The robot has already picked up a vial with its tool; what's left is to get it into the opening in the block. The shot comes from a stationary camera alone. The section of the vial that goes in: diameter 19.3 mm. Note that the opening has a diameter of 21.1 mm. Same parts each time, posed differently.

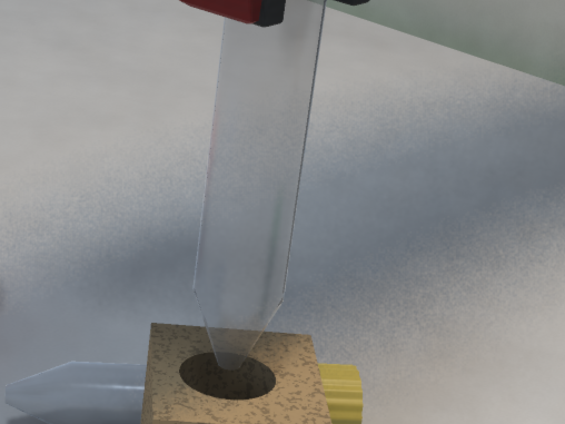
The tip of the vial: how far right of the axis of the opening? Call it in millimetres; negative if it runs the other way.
0.0
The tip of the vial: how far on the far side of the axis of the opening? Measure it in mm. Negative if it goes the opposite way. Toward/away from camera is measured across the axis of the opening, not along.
0.0
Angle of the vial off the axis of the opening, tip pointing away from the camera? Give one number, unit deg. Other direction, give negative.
0
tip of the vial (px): [229, 364]
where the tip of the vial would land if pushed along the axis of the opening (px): [227, 375]
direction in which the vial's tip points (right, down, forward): [-0.11, 0.92, 0.39]

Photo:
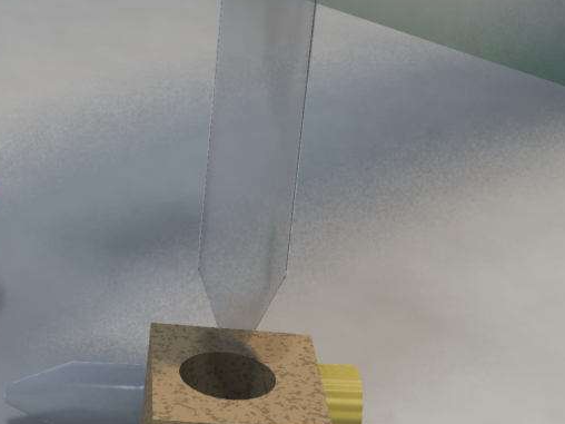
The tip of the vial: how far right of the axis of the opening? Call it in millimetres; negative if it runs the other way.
0.6
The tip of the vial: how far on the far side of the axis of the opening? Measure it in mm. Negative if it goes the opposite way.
4.6
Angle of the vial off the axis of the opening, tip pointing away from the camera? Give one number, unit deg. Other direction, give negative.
-5
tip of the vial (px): [234, 344]
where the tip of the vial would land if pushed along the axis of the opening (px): [231, 365]
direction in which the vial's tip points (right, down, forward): [-0.09, 0.95, 0.31]

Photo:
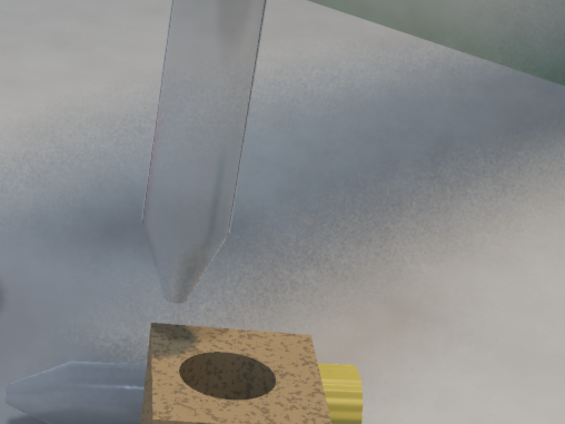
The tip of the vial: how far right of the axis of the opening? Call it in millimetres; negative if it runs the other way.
-13.4
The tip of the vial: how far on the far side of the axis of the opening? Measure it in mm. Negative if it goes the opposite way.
10.9
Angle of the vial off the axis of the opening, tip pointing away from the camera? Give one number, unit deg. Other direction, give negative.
-4
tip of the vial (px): [174, 299]
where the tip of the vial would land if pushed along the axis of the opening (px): [169, 344]
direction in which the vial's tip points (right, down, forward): [-0.15, 0.94, 0.31]

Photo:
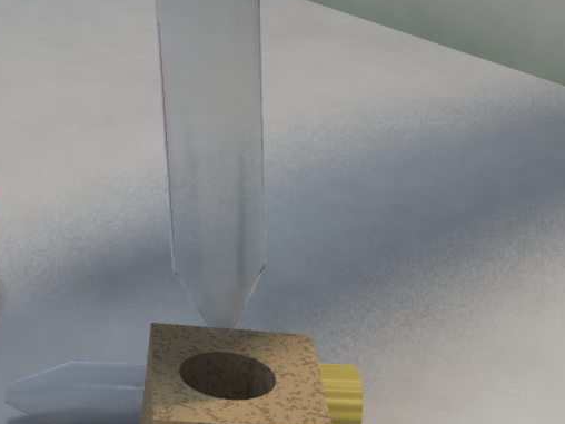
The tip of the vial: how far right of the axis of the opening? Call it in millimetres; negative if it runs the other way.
-2.4
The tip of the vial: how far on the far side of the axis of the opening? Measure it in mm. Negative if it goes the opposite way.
-1.8
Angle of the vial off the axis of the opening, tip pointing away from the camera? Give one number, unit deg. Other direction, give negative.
12
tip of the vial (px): [222, 328]
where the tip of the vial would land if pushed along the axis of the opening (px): [215, 377]
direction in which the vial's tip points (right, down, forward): [0.04, 0.83, 0.56]

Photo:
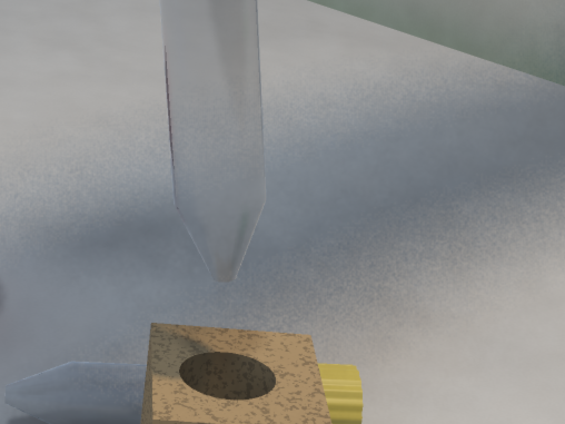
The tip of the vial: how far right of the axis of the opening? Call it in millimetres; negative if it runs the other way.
-3.3
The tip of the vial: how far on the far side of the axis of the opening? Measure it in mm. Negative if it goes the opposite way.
2.3
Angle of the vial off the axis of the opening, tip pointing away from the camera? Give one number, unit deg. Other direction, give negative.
-3
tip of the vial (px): [224, 278]
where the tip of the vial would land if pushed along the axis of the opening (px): [213, 368]
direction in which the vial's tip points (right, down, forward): [0.06, 0.94, 0.34]

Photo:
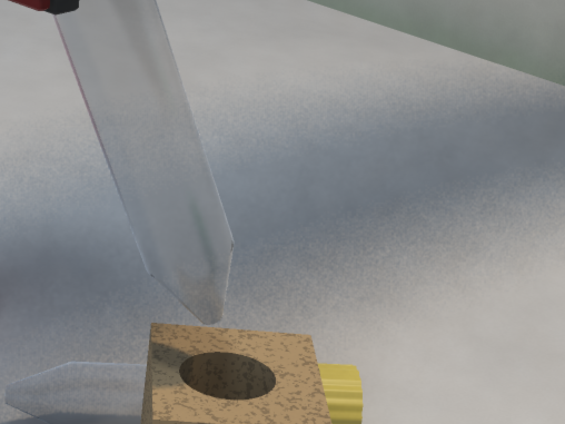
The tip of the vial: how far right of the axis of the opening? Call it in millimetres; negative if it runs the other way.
-5.0
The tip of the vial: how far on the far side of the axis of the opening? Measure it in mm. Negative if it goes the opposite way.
2.7
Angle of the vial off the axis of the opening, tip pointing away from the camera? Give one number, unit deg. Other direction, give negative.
12
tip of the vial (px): [211, 317]
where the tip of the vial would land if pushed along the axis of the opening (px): [205, 366]
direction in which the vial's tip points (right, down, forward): [0.27, 0.81, 0.52]

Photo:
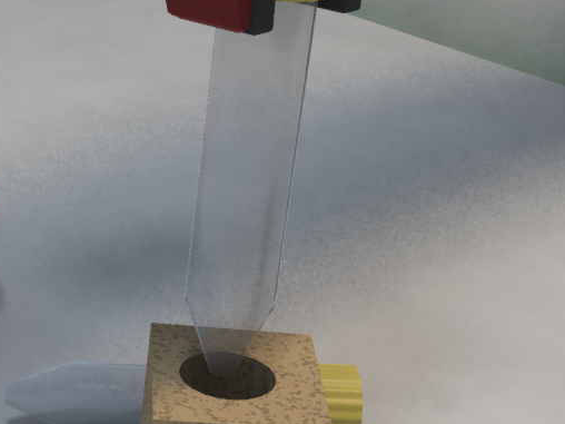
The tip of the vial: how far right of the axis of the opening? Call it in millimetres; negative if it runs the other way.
-1.6
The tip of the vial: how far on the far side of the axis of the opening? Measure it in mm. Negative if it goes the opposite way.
1.0
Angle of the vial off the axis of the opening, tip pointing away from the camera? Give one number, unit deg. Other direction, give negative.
0
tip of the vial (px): [220, 371]
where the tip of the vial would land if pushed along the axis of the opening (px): [220, 372]
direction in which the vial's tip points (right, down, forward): [-0.11, 0.92, 0.39]

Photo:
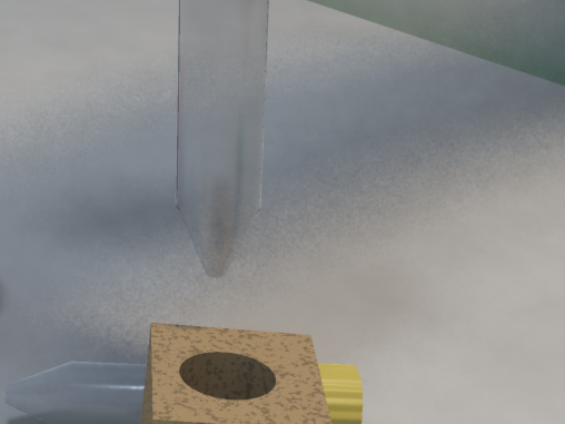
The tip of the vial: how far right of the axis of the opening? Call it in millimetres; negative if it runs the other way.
-5.4
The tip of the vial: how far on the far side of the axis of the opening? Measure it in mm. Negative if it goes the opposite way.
27.6
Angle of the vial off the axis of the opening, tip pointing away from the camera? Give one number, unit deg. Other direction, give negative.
2
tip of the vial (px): [216, 273]
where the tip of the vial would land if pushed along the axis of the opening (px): [211, 315]
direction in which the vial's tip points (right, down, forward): [-0.02, 0.91, 0.42]
